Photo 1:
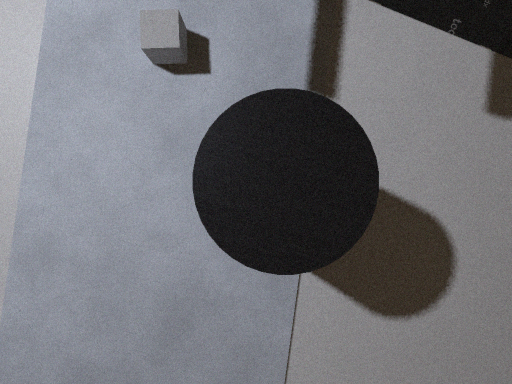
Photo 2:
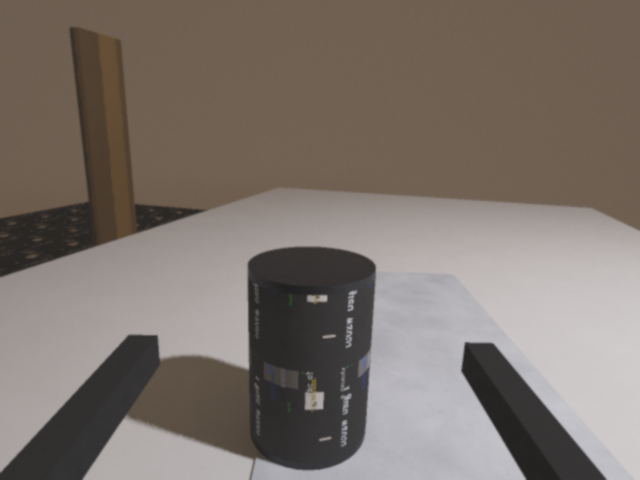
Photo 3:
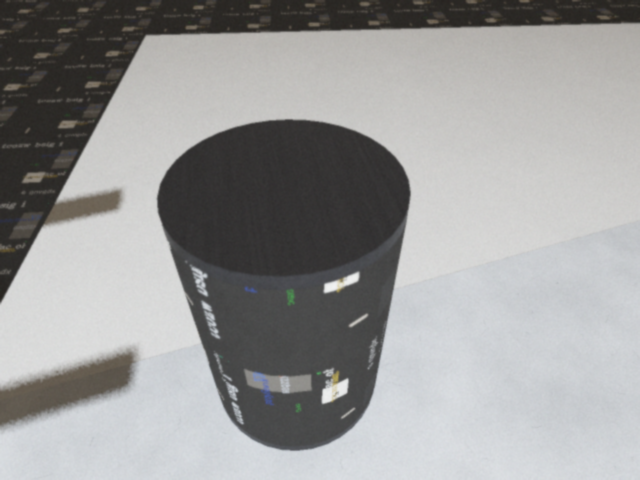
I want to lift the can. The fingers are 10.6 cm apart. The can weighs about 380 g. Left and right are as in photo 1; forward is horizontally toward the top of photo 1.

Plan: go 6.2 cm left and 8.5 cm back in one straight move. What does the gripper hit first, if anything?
The can
